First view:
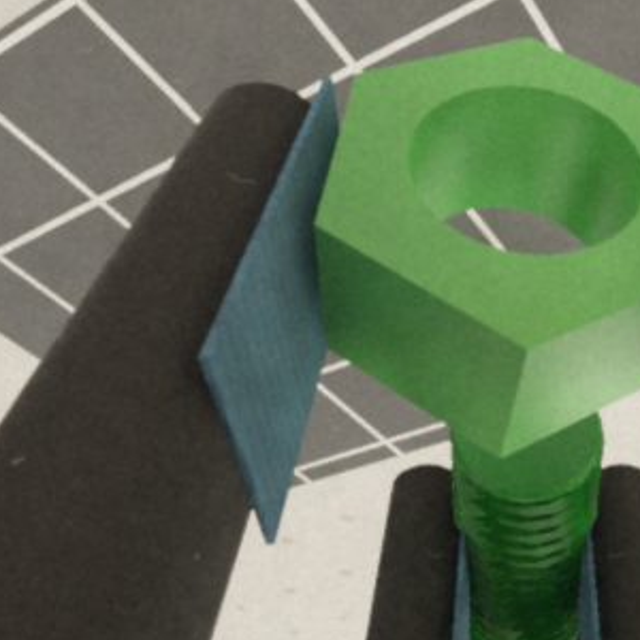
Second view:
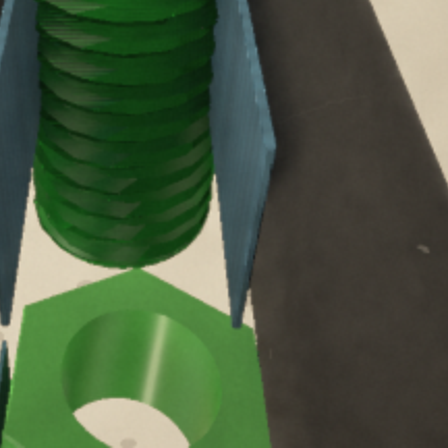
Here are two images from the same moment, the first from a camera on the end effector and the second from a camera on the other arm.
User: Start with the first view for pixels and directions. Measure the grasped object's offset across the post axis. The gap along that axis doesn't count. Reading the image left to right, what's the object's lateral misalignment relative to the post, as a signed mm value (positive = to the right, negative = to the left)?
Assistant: -2.6 mm

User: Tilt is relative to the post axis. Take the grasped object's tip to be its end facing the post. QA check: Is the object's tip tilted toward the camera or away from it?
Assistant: The tip is tilted 9° away from the camera.

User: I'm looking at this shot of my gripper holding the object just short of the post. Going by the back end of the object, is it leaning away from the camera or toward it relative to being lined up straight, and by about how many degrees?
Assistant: Toward the camera, 9°

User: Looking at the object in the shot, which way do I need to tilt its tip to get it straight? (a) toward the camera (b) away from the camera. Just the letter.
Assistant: a

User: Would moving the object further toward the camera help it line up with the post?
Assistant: No

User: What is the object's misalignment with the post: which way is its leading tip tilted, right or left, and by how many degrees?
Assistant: Left, 7 degrees
